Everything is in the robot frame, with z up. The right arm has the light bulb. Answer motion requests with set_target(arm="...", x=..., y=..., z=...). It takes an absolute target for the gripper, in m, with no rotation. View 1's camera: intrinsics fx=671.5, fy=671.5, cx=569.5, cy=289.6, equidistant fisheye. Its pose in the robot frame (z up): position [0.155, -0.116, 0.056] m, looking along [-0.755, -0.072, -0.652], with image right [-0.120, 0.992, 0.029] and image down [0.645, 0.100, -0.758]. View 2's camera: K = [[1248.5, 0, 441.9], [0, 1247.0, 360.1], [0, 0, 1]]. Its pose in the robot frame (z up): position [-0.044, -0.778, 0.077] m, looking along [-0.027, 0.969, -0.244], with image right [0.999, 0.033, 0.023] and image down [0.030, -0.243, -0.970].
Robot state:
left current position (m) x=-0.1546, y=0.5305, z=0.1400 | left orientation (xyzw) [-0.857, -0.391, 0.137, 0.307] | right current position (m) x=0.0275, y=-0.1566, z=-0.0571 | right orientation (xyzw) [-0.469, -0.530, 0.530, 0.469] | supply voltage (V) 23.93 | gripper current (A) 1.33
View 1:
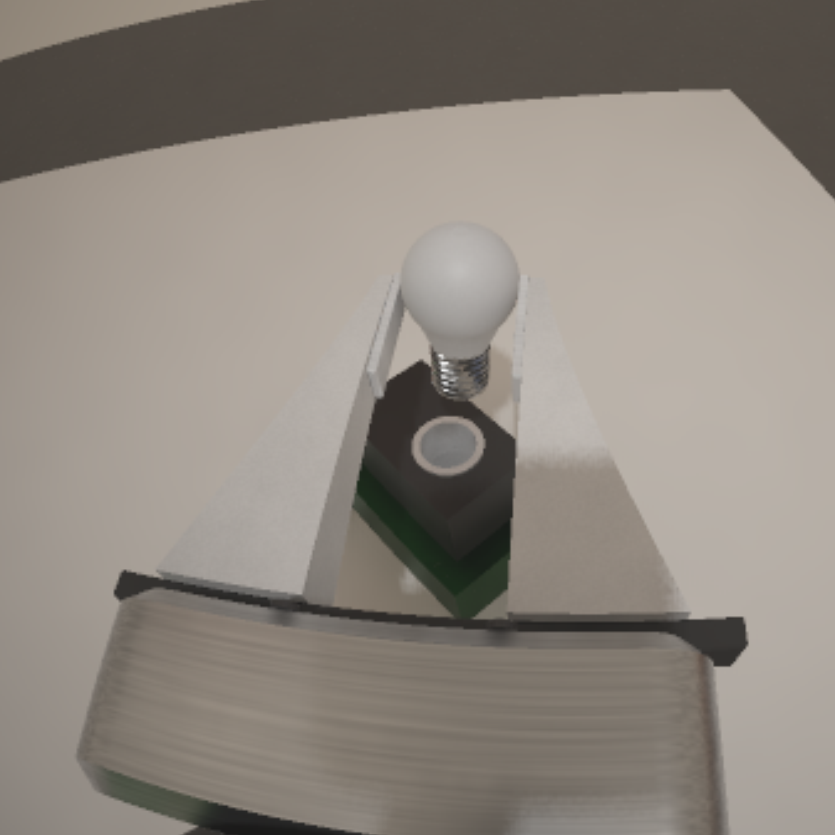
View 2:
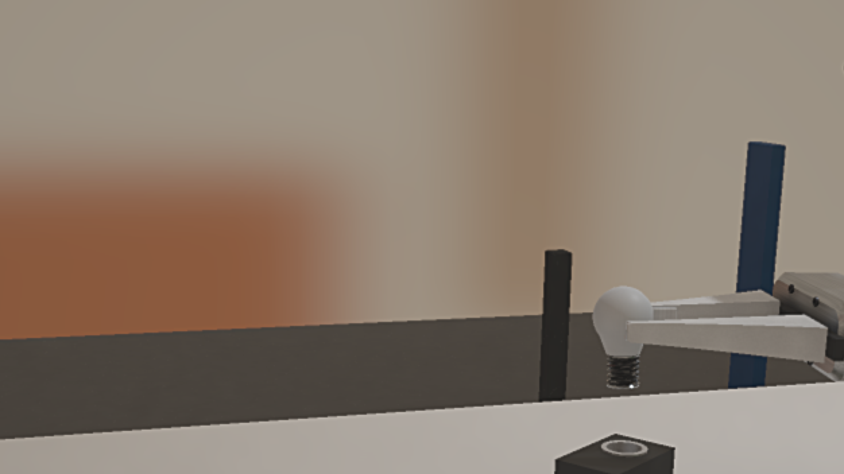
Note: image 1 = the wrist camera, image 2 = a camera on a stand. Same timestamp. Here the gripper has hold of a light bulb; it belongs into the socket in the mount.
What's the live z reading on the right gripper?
-0.0571 m
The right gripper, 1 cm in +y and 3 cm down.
set_target(arm="right", x=0.0275, y=-0.1466, z=-0.0871)
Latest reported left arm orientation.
[-0.857, -0.391, 0.137, 0.307]
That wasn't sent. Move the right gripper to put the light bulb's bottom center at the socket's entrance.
set_target(arm="right", x=0.0291, y=-0.1633, z=-0.0879)
